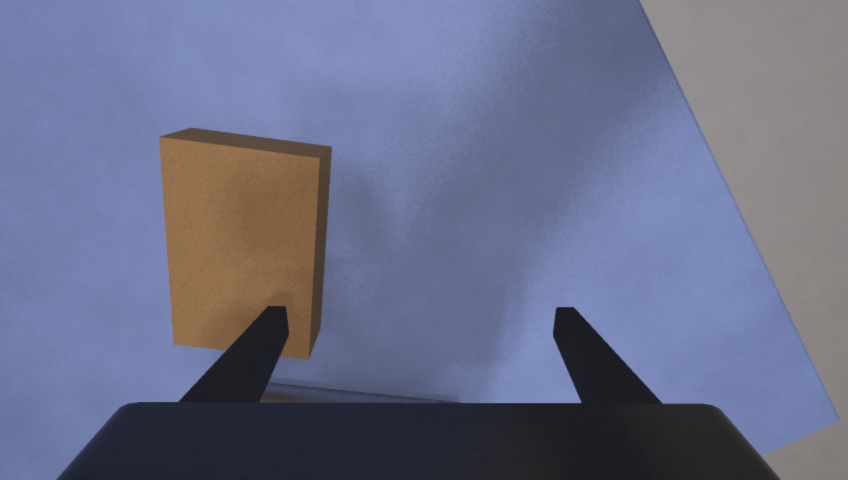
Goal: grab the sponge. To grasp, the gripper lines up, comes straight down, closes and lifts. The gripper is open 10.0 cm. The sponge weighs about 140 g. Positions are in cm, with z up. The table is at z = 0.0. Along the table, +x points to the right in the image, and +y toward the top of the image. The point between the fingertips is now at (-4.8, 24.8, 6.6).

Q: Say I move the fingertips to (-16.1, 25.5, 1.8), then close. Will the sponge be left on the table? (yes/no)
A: yes

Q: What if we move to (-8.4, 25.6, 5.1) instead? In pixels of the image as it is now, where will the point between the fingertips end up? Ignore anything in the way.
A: (332, 283)

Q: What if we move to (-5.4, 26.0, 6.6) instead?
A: (403, 292)

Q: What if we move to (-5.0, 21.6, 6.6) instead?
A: (416, 389)

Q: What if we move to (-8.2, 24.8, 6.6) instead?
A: (331, 320)
